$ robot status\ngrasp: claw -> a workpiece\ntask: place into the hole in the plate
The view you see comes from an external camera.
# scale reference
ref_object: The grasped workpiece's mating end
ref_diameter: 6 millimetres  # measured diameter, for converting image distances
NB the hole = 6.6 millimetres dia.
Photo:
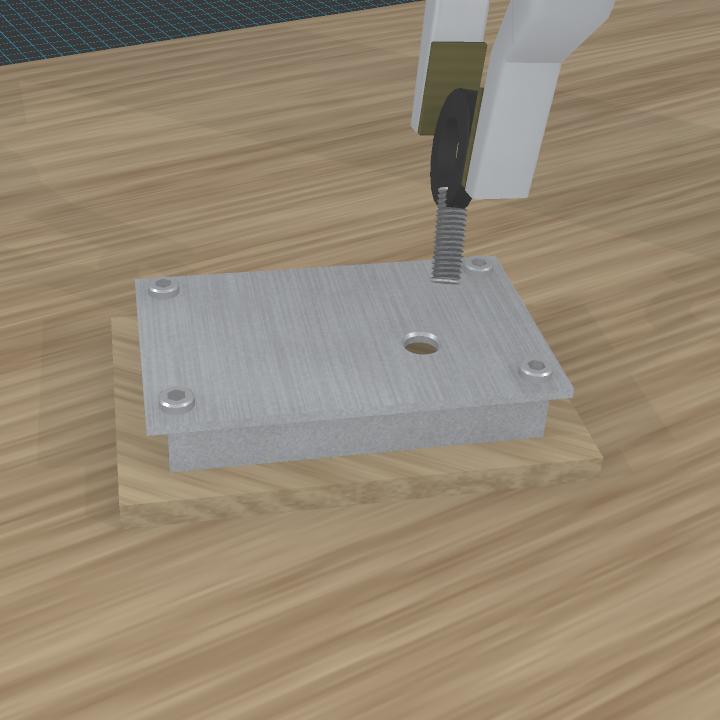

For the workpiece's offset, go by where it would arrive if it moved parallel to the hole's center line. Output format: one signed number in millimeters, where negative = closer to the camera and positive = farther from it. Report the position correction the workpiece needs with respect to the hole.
-3.9
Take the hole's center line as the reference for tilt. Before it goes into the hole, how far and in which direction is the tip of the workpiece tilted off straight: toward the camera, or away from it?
34° toward the camera
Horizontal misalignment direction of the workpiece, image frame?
right
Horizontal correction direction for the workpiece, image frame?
left
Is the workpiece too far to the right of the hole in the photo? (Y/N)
Y
